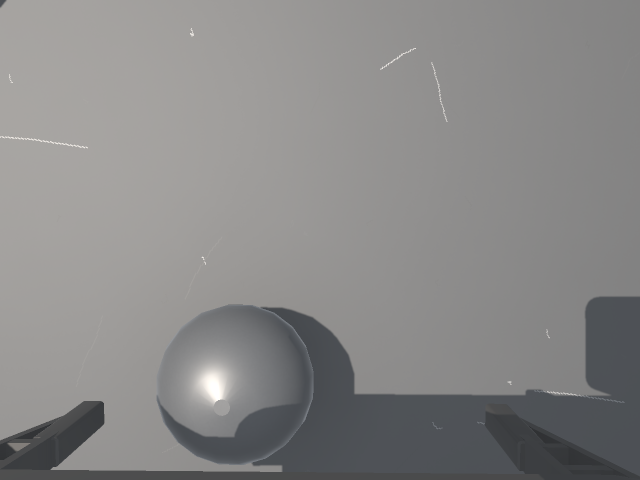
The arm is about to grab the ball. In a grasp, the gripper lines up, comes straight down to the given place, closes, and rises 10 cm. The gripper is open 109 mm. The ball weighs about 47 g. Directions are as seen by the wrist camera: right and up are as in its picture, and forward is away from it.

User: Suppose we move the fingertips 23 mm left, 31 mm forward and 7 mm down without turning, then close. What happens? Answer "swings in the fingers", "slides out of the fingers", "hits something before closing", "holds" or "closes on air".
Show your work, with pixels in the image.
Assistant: Open fingertips: [73, 405] and [390, 407]
Their height above the table: 28 mm
Way in: clear.
The fingers overlap it by 24 mm from their tips.
Width at the pads: 51 mm
Once gripped, the pads press on it about 20° from head-on.
Weight: about 47 g
Center of mass: [236, 381], 8 mm horizontally from the middle of where it's gripped
The pads can hold that.
Answer: holds
